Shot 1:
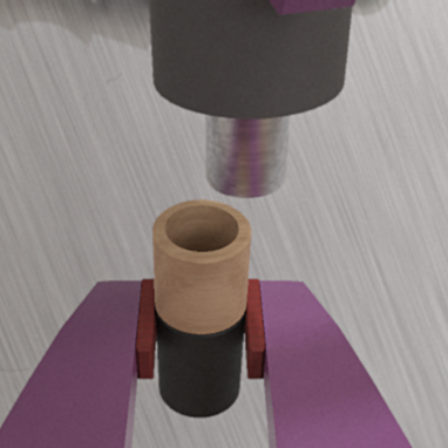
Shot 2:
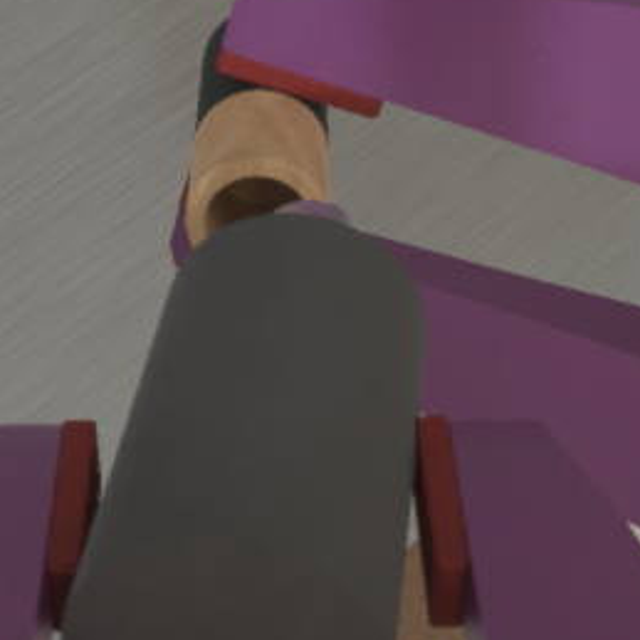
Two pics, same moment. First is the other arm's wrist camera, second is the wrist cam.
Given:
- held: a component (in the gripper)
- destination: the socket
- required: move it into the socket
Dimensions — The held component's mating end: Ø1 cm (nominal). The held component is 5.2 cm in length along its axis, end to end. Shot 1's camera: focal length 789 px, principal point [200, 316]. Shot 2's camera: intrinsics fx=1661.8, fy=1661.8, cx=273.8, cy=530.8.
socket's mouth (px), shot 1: [201, 227]
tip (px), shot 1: [245, 178]
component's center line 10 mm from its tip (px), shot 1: [247, 102]
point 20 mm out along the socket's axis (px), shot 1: [204, 97]
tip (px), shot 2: [312, 247]
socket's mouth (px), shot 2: [257, 224]
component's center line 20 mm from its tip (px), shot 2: [285, 377]
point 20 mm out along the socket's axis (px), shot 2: [252, 343]
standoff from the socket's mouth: 11.1 mm
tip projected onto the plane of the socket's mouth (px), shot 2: [312, 185]
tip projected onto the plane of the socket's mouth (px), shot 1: [241, 246]
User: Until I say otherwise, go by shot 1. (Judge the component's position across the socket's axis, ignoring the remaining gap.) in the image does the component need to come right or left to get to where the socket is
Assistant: left
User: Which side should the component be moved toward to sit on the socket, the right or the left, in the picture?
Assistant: left
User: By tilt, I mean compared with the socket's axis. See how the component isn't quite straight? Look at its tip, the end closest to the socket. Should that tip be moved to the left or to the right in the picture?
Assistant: Left
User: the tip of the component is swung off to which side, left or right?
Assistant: right
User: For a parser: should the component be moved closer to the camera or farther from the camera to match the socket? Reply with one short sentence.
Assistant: It should be moved farther from the camera.
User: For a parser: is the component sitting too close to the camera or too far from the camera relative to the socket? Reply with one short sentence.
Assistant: It is too close to the camera.
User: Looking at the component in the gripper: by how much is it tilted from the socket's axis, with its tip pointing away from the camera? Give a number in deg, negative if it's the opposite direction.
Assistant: -6
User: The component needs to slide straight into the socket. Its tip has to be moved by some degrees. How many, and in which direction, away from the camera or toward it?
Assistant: 6 degrees, away from the camera.
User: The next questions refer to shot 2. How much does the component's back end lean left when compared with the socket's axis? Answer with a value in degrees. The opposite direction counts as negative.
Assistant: 6
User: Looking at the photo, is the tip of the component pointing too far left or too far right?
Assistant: It's pointing too far right.
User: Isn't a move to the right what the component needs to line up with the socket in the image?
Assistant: No
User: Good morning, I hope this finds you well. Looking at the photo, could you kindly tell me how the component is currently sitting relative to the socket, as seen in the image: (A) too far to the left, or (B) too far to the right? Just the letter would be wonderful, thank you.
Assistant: B
